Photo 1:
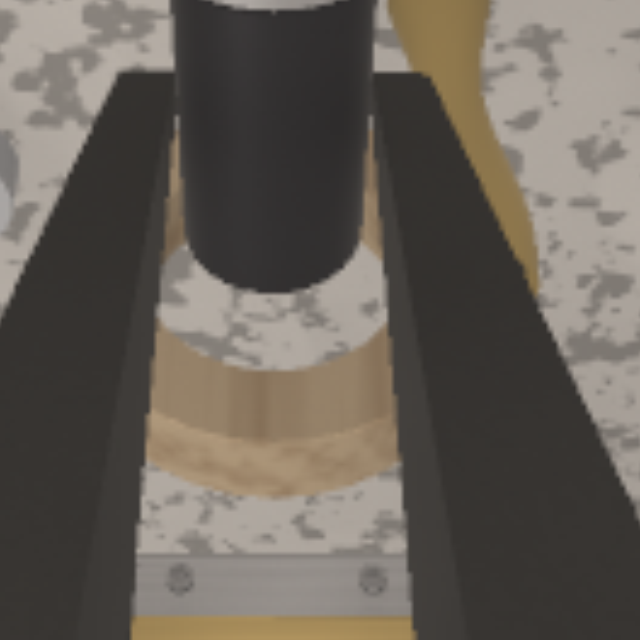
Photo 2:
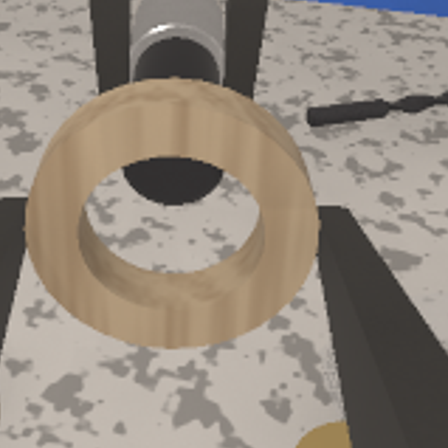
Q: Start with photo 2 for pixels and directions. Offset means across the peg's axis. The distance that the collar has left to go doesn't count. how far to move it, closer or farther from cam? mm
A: closer, 3 mm

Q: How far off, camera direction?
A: 3 mm too far from the camera.
